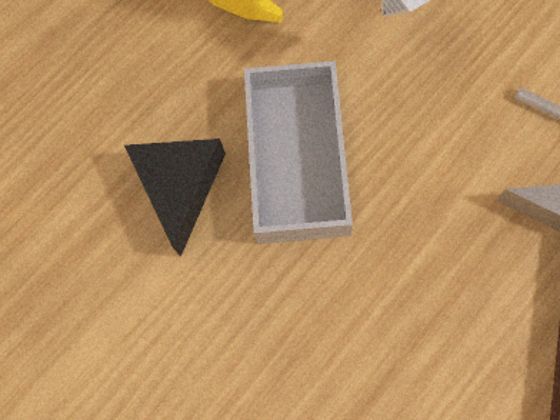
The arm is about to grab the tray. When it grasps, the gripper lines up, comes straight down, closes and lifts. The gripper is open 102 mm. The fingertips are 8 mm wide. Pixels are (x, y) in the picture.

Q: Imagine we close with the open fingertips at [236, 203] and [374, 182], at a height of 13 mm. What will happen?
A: It's held firmly, and lifts cleanly.
